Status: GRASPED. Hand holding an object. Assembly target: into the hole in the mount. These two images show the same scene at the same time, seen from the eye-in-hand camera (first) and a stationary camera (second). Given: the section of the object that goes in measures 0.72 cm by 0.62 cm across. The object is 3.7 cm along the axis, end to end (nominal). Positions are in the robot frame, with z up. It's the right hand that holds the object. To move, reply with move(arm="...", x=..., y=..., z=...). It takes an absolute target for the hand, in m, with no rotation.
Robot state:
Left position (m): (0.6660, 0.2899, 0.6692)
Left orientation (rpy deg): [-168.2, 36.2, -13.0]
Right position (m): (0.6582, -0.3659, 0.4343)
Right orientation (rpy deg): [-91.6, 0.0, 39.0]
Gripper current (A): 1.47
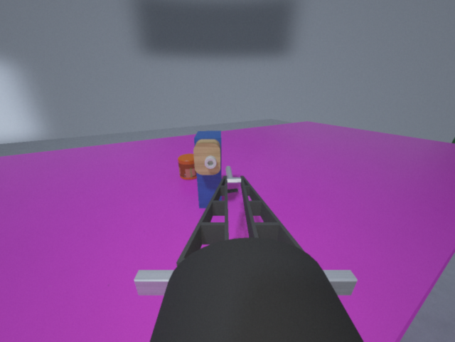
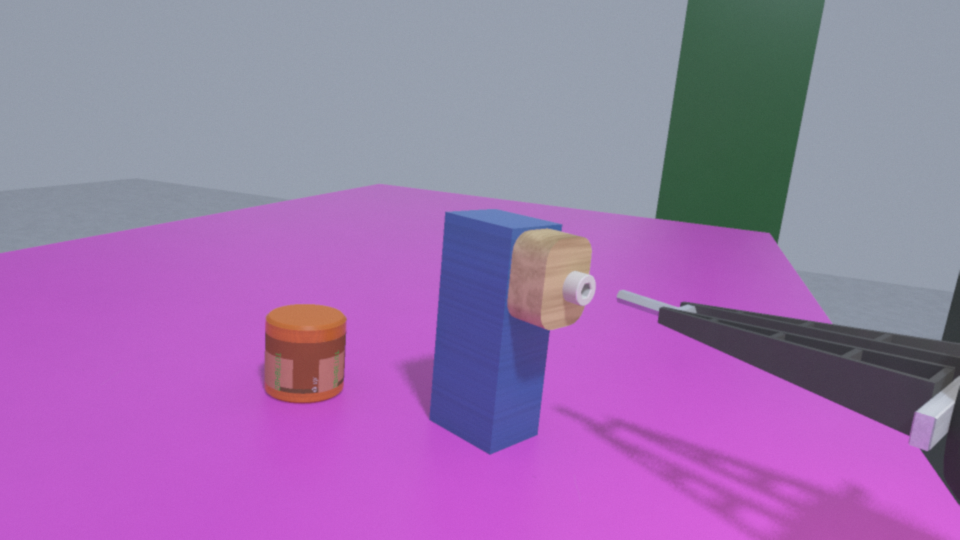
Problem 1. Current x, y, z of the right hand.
(0.6582, -0.3659, 0.4343)

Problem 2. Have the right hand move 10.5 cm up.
move(arm="right", x=0.6582, y=-0.3659, z=0.5393)
